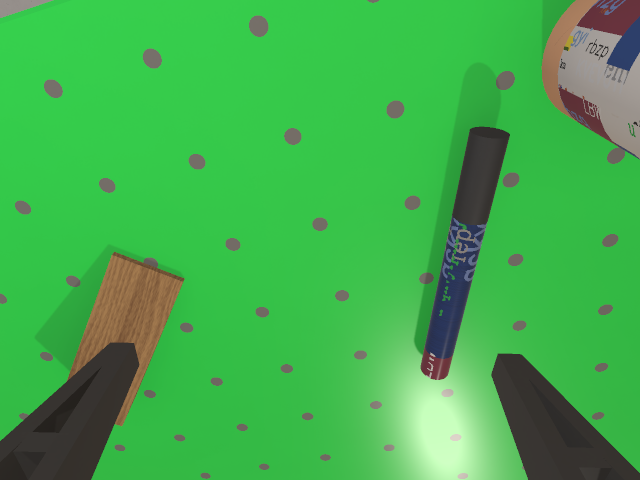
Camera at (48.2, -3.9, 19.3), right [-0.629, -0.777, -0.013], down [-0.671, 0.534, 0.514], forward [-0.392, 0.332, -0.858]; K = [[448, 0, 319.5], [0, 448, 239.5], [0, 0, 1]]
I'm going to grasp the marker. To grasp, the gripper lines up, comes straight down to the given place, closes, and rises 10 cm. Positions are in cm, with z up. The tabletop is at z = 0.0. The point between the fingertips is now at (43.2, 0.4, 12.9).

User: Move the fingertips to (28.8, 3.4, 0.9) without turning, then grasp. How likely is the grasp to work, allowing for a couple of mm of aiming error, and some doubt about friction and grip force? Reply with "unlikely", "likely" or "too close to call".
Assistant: too close to call

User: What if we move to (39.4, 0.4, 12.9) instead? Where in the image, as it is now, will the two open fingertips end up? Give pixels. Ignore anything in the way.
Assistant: (264, 448) and (569, 457)

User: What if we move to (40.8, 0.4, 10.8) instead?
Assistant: (239, 348) and (512, 356)

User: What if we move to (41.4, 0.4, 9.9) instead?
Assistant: (227, 308) and (489, 316)

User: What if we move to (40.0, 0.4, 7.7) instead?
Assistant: (272, 292) and (489, 299)

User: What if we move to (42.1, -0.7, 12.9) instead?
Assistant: (212, 360) and (567, 370)

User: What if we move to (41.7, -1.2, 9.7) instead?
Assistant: (264, 270) and (534, 277)
